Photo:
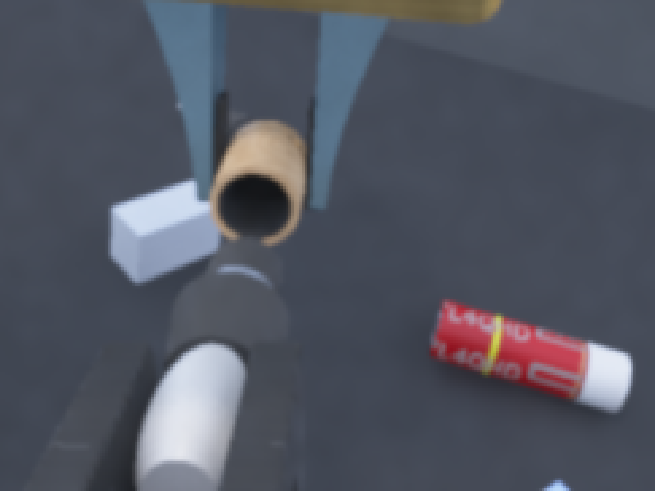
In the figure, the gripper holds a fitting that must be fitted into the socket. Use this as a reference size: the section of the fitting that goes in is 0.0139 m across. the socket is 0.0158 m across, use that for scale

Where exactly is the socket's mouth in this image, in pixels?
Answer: (254, 207)

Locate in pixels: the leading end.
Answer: (246, 268)

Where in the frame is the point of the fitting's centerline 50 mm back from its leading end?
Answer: (190, 458)

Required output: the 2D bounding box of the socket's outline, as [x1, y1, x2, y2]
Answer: [216, 172, 292, 239]

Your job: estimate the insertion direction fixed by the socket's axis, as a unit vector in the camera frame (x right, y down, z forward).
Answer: [-0.01, -0.41, 0.91]

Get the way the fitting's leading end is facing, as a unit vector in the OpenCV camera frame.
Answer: [-0.01, -0.36, 0.93]

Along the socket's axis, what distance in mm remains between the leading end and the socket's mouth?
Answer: 15.5 mm

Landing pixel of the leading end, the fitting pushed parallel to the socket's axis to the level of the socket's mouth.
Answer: (257, 228)

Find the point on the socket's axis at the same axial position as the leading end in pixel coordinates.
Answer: (243, 245)

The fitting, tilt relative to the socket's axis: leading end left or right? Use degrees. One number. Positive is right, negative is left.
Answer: 1

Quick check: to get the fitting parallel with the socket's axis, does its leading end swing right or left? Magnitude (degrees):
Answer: Left, 1°

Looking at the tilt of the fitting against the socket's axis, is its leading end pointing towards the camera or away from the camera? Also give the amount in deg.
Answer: Away, 3°

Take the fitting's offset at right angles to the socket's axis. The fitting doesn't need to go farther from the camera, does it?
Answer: No, it doesn't.

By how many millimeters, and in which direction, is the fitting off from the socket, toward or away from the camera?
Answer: 4.8 mm away from the camera

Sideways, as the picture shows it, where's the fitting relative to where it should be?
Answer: Too far right
